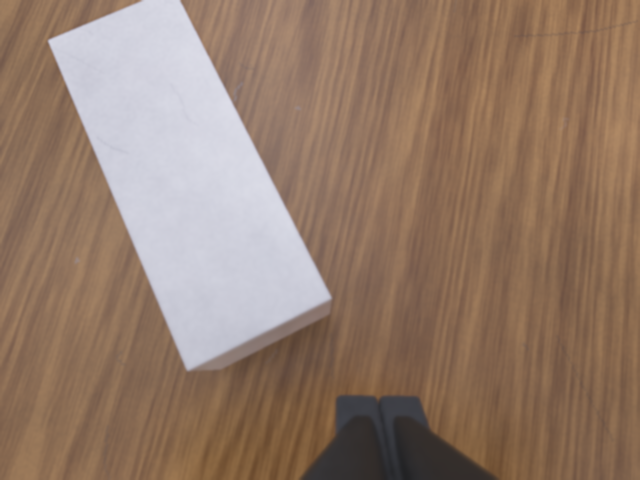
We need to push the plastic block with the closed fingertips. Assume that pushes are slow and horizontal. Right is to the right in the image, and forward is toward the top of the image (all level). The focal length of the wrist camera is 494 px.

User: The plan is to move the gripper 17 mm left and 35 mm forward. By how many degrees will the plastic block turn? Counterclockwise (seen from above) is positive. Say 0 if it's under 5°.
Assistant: 8
